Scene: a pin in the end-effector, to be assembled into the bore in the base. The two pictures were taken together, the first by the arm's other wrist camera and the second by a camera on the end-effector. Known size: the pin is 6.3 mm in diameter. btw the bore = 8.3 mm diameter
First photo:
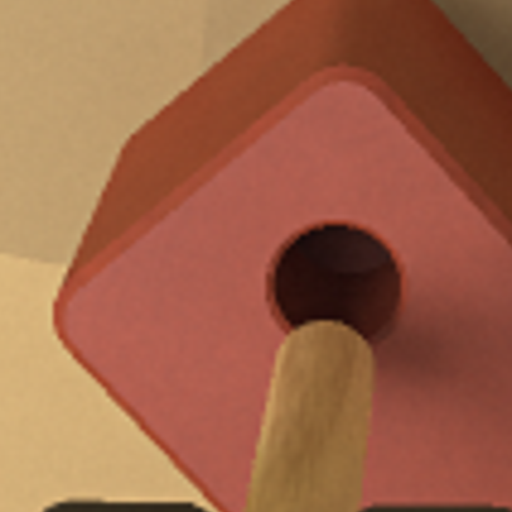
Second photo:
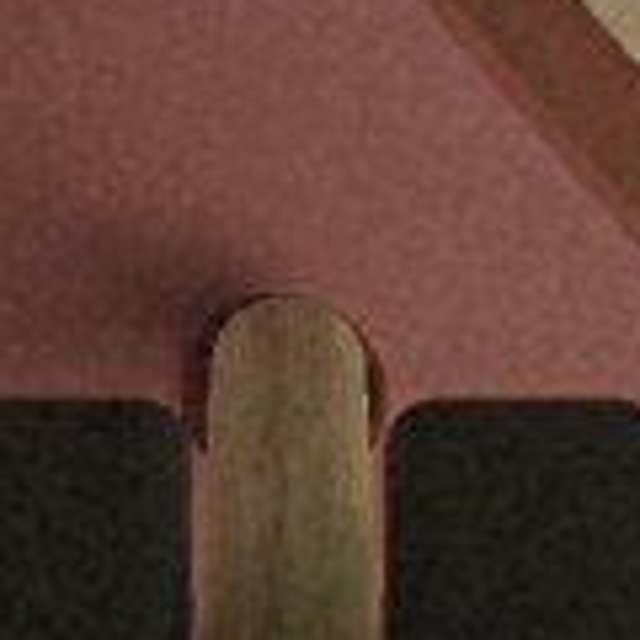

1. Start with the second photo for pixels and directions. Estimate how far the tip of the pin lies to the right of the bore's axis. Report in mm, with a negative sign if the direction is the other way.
0.4

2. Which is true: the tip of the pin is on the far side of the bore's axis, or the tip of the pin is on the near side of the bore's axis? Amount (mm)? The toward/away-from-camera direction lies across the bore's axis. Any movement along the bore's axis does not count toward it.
near side, 3.3 mm
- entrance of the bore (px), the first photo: (336, 288)
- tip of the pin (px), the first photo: (325, 368)
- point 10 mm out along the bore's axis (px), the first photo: (329, 336)
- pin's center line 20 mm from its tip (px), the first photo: (307, 481)
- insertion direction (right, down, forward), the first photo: [0.05, -0.26, 0.96]
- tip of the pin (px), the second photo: (288, 370)
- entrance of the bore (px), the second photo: (277, 398)
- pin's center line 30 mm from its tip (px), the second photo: (288, 618)
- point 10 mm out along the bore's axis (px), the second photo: (277, 472)
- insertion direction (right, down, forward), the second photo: [0.00, -0.35, 0.94]
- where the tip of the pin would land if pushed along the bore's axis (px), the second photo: (288, 324)
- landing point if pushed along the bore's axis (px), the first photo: (330, 335)
